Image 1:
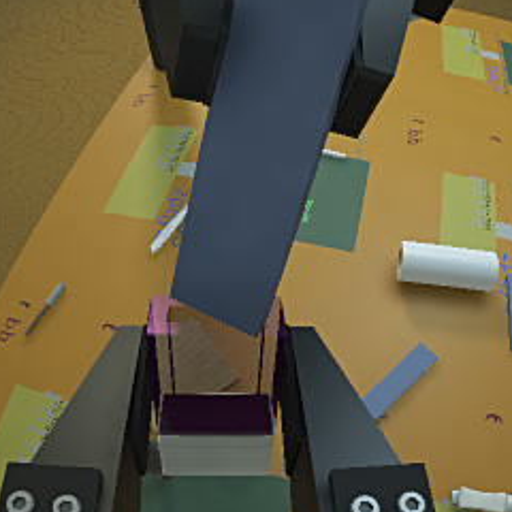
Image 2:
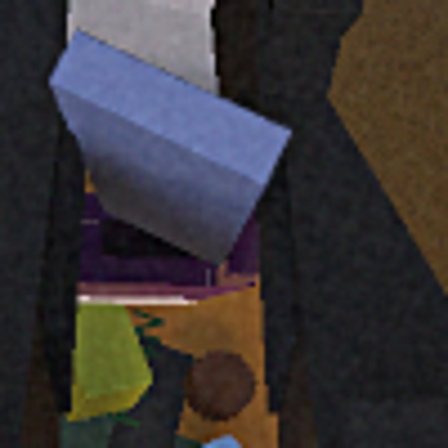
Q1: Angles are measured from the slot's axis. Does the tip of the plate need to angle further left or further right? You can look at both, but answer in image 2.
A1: Further left

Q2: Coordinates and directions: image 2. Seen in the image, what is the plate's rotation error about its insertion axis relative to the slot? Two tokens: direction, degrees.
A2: clockwise 26

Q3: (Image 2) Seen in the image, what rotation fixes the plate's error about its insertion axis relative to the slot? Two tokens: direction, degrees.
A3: anticlockwise 26

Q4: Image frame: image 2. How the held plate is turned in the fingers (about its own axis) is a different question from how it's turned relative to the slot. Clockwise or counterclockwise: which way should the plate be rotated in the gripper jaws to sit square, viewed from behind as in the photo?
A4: Counterclockwise

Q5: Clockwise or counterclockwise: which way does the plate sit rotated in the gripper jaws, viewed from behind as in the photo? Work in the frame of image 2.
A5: Clockwise

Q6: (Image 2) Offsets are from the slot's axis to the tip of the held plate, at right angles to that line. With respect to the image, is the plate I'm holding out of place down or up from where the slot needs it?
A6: up

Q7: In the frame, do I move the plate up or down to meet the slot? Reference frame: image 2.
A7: down

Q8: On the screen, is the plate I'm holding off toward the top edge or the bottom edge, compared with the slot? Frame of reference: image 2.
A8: top
